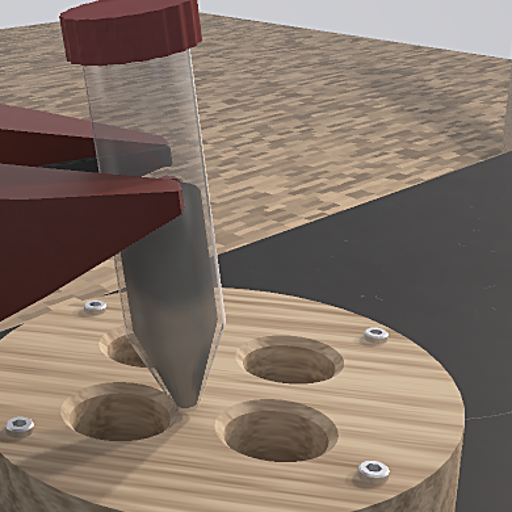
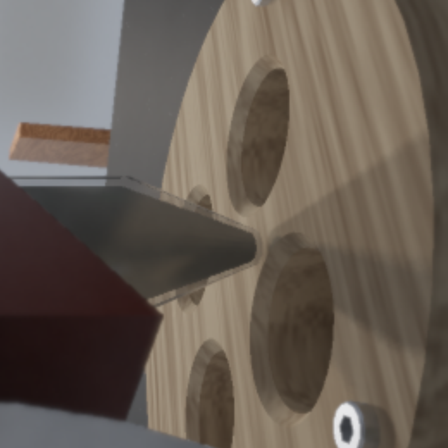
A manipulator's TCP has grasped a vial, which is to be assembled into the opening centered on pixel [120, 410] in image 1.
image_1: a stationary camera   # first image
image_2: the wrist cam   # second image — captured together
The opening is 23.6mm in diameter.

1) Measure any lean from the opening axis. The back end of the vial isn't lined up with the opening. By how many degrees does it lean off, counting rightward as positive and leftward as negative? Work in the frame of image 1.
-9°

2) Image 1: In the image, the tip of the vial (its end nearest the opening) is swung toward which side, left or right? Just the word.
right

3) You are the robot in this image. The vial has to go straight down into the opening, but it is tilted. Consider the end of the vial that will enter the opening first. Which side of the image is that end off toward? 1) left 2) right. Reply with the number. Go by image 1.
2

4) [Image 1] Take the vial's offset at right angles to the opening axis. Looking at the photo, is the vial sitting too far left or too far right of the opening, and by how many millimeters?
Too far right, 15.5 mm

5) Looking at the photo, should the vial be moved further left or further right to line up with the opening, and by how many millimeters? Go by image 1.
Further left, 15.5 mm
